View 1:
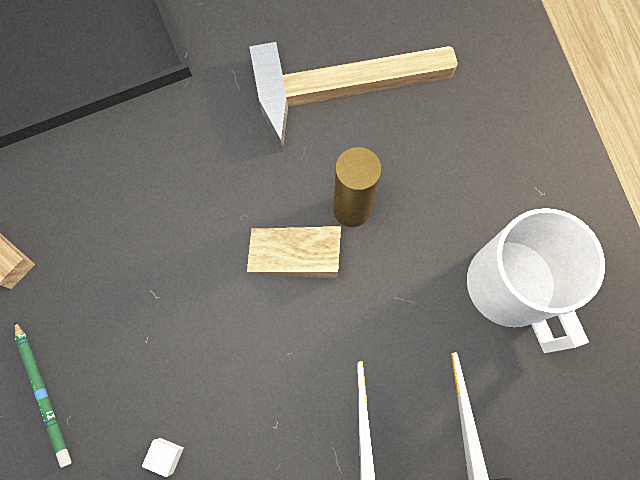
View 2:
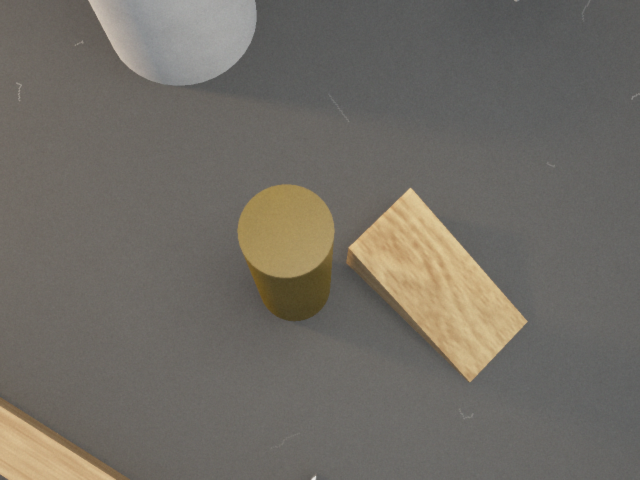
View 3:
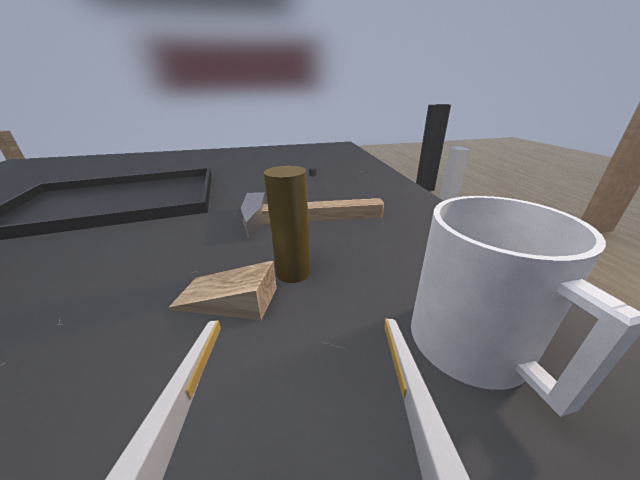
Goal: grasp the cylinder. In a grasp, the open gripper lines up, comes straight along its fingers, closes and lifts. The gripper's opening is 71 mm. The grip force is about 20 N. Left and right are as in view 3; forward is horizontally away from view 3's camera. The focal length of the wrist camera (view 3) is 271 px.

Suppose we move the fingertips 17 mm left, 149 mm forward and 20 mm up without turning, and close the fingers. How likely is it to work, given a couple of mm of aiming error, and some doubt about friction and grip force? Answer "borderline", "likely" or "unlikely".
borderline

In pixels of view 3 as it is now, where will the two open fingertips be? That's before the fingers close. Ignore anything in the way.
[250, 177] and [331, 175]

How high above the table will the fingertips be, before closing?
106 mm

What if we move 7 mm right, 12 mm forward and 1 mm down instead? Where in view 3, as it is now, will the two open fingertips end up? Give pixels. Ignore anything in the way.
[242, 306] and [393, 304]

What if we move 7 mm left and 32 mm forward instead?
[224, 279] and [358, 277]

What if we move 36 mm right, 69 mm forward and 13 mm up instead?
[308, 224] and [421, 222]

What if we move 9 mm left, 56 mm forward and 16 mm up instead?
[230, 231] and [352, 229]
